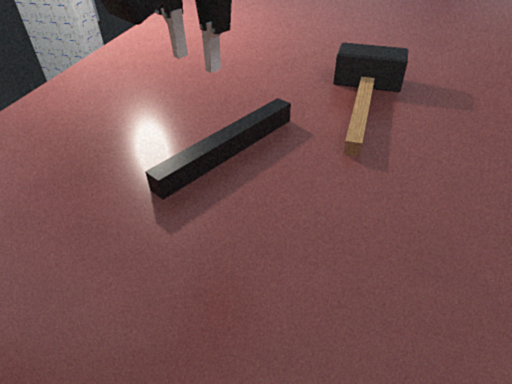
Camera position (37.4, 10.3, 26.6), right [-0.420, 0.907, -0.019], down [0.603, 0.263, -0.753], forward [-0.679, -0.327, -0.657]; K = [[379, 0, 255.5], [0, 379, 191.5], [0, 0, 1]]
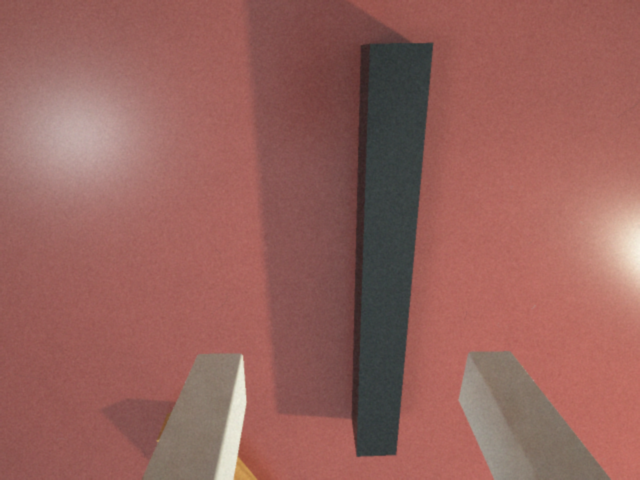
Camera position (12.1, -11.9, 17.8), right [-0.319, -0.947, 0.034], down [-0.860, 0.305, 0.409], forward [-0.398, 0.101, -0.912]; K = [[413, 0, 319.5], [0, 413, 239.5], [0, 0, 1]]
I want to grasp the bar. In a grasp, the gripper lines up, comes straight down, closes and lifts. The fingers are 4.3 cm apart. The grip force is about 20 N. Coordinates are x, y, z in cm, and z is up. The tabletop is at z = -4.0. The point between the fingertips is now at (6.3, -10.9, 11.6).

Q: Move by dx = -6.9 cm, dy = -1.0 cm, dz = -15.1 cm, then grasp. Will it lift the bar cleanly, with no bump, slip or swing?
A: Yes

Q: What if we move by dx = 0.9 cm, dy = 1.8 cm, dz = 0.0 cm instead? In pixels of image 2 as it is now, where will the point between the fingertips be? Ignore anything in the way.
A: (254, 370)

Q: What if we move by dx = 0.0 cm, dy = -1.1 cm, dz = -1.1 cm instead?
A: (397, 327)
